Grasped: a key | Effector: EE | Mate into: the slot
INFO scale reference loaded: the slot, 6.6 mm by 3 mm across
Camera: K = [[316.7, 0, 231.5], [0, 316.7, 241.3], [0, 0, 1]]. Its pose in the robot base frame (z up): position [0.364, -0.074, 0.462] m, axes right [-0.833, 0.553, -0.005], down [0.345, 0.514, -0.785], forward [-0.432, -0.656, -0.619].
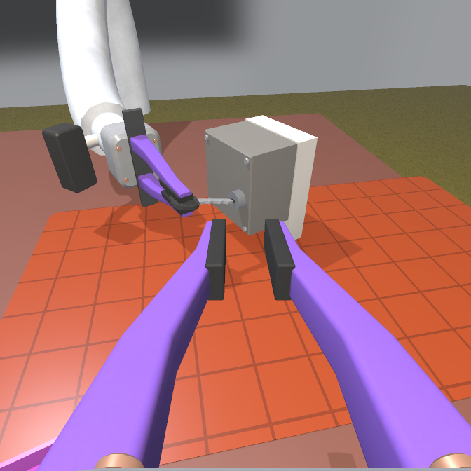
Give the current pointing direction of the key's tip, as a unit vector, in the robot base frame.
[-0.95, 0.19, -0.23]
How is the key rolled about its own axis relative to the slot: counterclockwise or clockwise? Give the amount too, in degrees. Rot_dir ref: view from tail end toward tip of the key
Unclear from this view: probably between 15° clockwise and 54° counterclockwise. A closer look or another angle would help.
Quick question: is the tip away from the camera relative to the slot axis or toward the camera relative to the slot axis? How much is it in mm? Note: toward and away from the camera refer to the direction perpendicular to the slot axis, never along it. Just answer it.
0.5 mm away
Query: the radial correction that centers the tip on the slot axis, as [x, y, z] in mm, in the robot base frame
[0.0, 0.3, 0.5]
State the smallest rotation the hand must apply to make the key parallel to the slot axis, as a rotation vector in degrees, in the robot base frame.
[0, 13, 11]
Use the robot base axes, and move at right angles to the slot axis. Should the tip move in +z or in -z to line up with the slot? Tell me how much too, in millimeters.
0.5 mm +z
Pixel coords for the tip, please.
[232, 201]
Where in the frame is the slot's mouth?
[233, 201]
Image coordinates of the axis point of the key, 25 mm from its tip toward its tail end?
[206, 201]
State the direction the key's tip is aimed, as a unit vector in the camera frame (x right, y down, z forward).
[0.90, -0.05, 0.43]
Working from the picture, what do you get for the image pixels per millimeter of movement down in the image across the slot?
1.1
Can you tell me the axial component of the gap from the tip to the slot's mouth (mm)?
0.6
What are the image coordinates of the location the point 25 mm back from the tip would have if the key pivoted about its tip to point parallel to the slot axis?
[208, 210]
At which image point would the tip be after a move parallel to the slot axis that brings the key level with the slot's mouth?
[233, 201]
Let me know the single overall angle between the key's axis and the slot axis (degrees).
17
